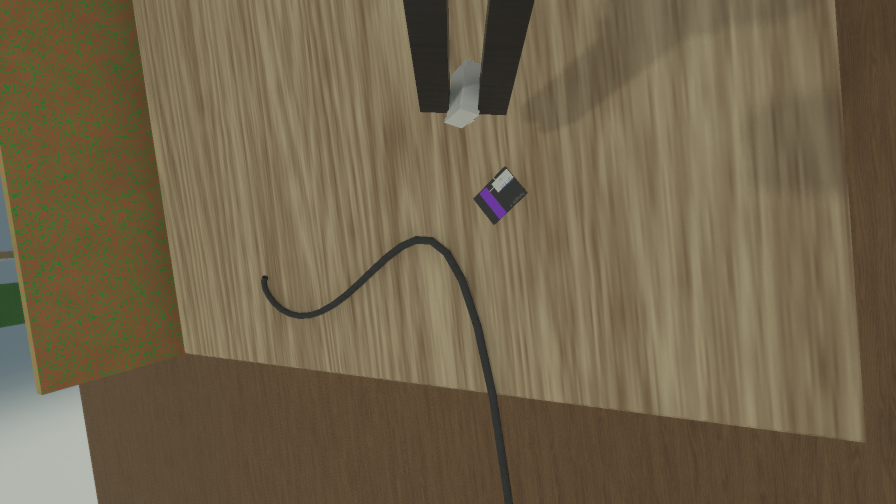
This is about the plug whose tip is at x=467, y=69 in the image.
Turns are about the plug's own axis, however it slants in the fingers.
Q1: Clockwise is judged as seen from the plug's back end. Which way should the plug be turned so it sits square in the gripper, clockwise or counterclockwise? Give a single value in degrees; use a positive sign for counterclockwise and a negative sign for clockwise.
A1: 25.3
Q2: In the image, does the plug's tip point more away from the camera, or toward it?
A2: away
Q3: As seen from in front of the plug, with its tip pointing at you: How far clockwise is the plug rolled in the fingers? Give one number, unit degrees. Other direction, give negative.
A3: -25.3
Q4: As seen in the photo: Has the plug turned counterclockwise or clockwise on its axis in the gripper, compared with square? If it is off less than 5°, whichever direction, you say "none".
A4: clockwise
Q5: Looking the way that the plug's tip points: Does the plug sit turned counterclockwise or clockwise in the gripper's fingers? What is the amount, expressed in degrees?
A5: clockwise, 25.3°
